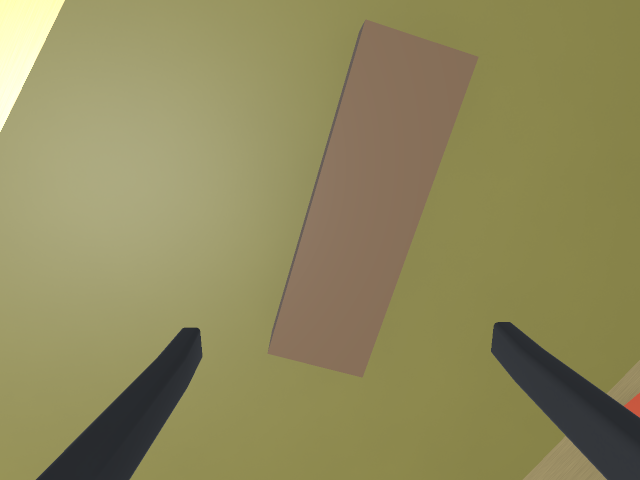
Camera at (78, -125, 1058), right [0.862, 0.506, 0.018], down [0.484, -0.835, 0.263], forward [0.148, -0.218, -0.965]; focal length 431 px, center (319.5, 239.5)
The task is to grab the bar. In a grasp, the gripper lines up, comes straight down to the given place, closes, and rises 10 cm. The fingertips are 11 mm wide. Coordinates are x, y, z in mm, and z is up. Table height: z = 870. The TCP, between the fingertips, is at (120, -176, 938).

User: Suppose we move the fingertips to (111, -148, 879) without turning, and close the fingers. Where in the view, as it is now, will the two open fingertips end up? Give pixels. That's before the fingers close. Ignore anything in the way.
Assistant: (247, 213) and (459, 210)

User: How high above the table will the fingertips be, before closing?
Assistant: 9 mm

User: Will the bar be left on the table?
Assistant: No.
